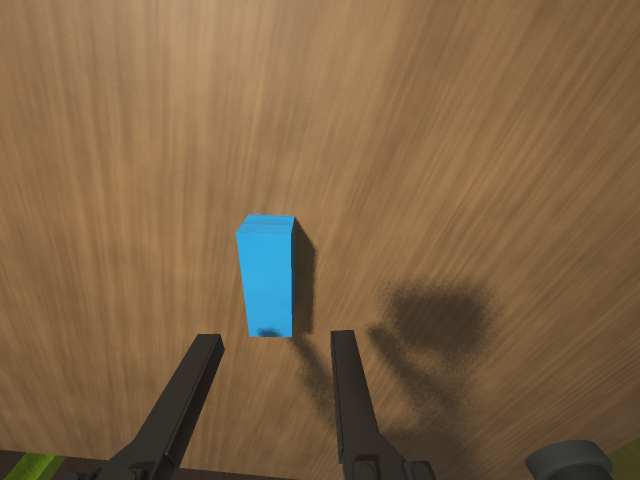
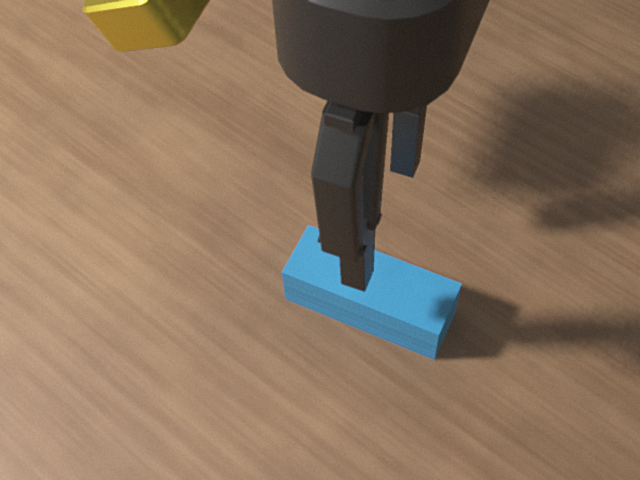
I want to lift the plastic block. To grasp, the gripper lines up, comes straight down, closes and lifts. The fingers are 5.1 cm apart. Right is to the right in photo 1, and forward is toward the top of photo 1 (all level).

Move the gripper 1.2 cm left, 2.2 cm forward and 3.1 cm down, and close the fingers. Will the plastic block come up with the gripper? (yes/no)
no
